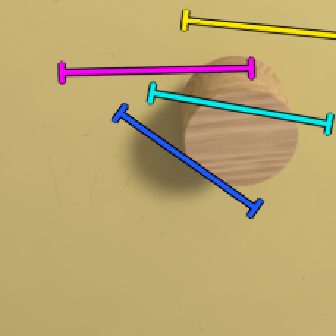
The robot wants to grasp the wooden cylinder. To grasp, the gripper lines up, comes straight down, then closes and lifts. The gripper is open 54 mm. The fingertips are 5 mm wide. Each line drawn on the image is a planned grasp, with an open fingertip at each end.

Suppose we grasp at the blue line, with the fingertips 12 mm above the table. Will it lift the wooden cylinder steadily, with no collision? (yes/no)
no
